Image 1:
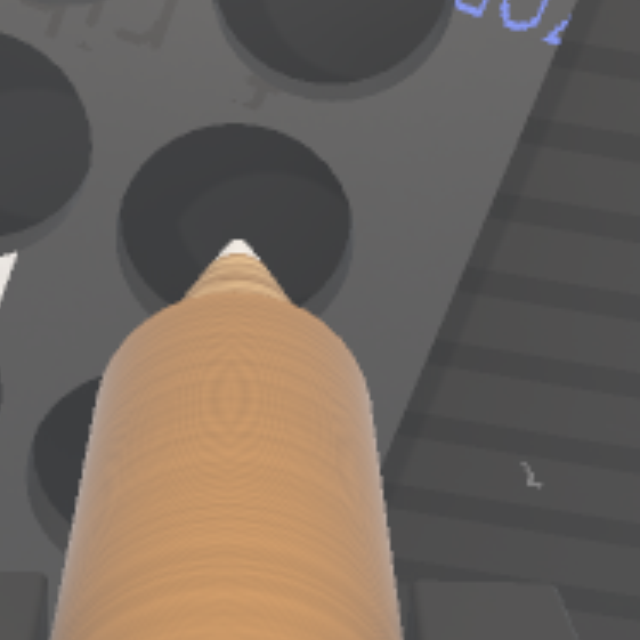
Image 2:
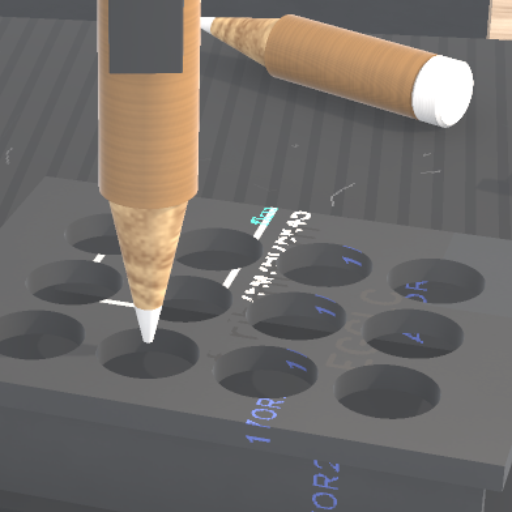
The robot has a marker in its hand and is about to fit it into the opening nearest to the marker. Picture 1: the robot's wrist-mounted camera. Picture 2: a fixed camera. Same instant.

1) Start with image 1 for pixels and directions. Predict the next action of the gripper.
It's lined up and straight, so slide it straight in.
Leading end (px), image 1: (238, 249)
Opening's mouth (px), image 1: (235, 237)
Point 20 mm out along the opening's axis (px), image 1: (232, 333)
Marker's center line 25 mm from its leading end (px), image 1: (234, 377)
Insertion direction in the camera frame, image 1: [-0.01, -0.22, 0.98]
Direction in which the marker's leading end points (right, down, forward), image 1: [-0.01, -0.22, 0.98]
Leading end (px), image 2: (148, 340)
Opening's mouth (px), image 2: (147, 352)
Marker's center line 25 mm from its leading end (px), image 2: (148, 221)
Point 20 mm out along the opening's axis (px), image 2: (148, 258)
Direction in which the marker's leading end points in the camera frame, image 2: [0.01, 0.87, 0.49]
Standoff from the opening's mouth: 2.8 mm
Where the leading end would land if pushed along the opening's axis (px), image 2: (148, 353)
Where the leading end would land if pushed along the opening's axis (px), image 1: (238, 237)
